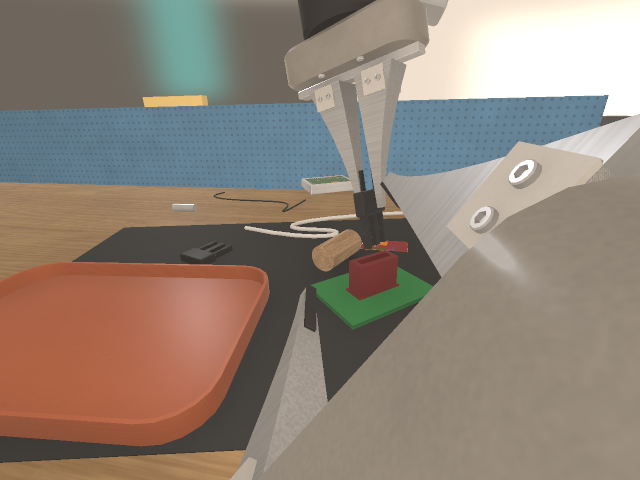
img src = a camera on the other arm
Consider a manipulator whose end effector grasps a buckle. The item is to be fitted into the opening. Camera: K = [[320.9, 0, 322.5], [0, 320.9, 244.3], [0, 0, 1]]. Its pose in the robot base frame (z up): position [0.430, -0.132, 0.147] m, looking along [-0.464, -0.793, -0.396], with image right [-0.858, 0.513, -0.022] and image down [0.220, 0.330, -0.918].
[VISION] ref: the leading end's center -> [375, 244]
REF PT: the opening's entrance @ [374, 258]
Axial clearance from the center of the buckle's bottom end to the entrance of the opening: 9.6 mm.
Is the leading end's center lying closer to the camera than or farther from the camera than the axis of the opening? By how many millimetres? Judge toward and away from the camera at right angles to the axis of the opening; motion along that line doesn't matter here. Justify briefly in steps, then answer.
Leading end at [375, 244], opening at [374, 258]
Gap along the axis ≈ 9.6 mm
Pushed straight in, it lands at [374, 255]
Its miss has a component of 2.9 px farther from the camera
Scale that way ≈ 0.52 px/mm
Offset = 2.9 / 0.52 = 5.6 mm
Final answer: farther, 5.6 mm
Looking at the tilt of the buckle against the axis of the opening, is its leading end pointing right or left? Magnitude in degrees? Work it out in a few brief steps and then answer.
Leading end at [375, 244]
30 mm back along its center line: [370, 208]
If it were straight, that would be at [377, 209]
The difference has a component of 6.6 px left
At about 1.27 px/mm, that's 6.6 / 1.27 = 5.2 mm
Its back end leans asin(5.2 / 30) = 10° that way, so its leading end points right
Final answer: right, 10°
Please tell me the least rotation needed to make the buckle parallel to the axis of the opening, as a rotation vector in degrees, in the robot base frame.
[-15, 0, 0]
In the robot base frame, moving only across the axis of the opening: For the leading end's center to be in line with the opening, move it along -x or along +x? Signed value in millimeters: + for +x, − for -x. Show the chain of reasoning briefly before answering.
Move right ≈ -0.6 mm, along [-0.76, 0.65, 0.00]
Move farther from the camera ≈ -5.5 mm, along [-0.65, -0.76, 0.00]
x: -0.6 × -0.76 + -5.5 × -0.65 = 4.0 mm
Final answer: +4.0
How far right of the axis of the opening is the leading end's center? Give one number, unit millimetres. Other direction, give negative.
+0.6
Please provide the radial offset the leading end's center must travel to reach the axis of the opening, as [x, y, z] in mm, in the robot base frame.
[4.0, 3.8, 0.0]
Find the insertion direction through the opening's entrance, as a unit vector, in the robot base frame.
[0.00, 0.00, -1.00]
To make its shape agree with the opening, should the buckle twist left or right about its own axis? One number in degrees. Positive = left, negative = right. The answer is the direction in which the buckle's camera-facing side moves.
+22
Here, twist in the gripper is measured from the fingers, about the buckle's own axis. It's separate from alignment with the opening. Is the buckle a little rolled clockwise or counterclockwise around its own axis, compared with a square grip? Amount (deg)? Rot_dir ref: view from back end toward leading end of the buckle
0°
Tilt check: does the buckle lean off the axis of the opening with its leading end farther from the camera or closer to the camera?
closer
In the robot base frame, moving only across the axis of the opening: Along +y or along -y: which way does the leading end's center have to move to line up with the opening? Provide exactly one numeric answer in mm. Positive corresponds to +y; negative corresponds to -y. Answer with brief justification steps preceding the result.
Move right ≈ -0.6 mm, along [-0.76, 0.65, 0.00]
Move farther from the camera ≈ -5.5 mm, along [-0.65, -0.76, 0.00]
y: -0.6 × 0.65 + -5.5 × -0.76 = 3.8 mm
Final answer: +3.8
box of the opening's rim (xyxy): [356, 252, 391, 264]
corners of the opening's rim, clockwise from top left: [356, 261], [385, 252], [391, 255], [361, 264]
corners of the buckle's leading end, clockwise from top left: [363, 248], [379, 241], [386, 240], [370, 248]
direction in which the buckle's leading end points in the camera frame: [0.16, 0.97, 0.18]
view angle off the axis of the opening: 64°
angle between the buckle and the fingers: 0°
